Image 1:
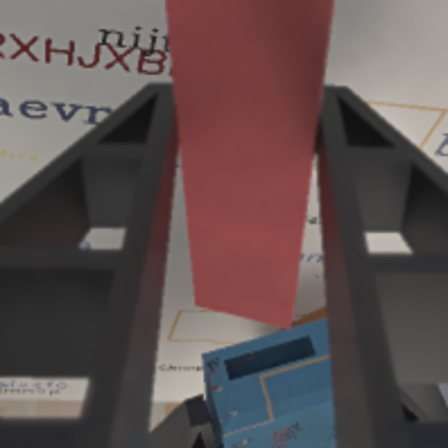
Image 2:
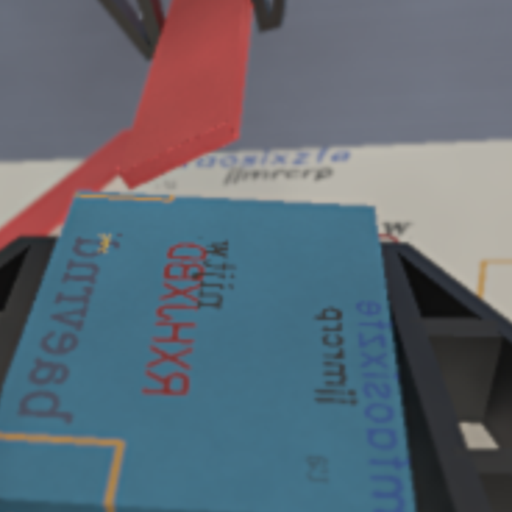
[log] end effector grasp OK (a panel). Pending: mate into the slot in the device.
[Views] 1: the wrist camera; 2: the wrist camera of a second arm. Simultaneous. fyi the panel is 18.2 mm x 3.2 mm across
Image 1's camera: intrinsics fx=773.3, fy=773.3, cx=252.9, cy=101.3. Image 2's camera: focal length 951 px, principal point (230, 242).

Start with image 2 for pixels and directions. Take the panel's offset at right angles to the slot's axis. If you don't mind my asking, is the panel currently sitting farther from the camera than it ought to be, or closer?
farther
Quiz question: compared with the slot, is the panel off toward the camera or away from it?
Away from it
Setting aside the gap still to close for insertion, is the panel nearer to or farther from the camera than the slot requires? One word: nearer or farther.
farther
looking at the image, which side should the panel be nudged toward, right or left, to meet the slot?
right
